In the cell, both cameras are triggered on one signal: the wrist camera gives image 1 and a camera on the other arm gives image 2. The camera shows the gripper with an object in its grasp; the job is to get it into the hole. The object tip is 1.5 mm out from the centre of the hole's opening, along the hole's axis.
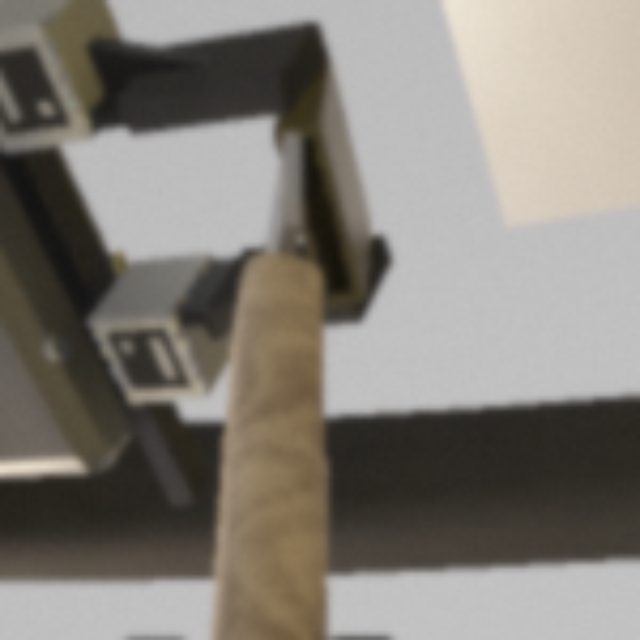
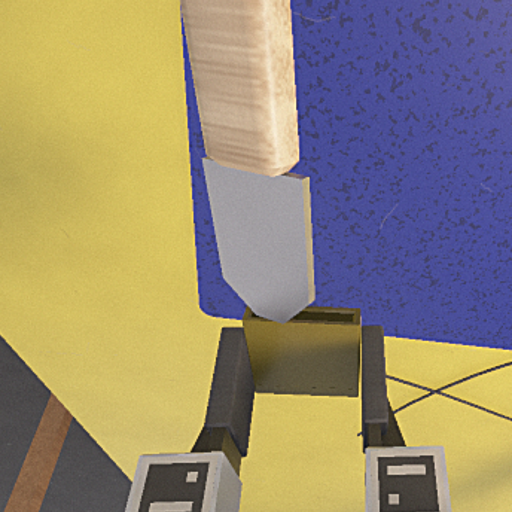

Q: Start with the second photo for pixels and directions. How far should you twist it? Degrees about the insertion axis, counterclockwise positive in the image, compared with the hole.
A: +25
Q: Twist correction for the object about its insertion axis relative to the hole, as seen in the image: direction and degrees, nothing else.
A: counterclockwise 25°
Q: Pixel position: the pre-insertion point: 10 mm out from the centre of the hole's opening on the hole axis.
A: (300, 279)
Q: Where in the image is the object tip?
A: (271, 318)
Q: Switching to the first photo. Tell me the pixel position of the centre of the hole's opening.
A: (321, 220)
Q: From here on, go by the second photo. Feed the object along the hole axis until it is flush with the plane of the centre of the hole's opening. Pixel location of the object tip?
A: (272, 323)
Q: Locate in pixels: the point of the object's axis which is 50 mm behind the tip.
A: (243, 74)
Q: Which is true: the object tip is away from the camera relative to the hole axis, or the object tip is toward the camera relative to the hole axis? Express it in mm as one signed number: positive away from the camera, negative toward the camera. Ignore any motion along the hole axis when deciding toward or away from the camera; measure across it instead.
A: -3
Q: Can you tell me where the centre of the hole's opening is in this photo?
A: (302, 314)
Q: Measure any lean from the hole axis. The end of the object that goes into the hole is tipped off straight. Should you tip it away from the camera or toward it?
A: away
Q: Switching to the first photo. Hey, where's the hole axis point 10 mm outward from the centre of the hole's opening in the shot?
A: (316, 254)
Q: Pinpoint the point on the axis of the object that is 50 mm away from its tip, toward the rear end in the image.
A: (274, 376)
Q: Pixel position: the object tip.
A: (279, 188)
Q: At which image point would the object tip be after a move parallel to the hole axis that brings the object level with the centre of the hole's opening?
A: (280, 183)
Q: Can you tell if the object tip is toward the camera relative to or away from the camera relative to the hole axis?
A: toward
